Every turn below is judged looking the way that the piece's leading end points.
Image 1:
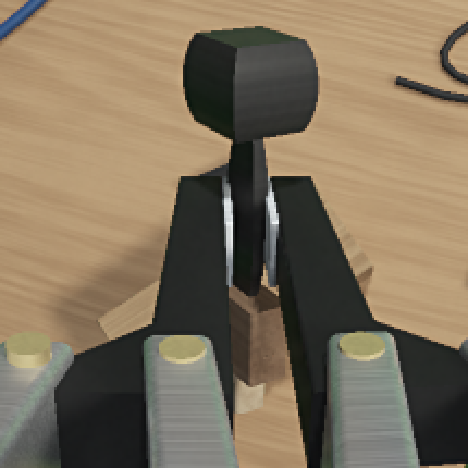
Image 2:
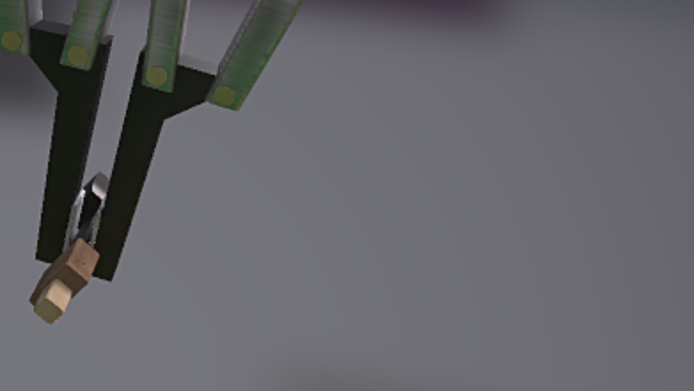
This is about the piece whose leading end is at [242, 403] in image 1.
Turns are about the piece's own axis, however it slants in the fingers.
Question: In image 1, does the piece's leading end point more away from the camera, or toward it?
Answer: away

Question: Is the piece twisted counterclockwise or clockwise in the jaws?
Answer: counterclockwise

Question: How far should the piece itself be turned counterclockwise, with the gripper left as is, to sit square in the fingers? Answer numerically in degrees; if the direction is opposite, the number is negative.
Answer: -28
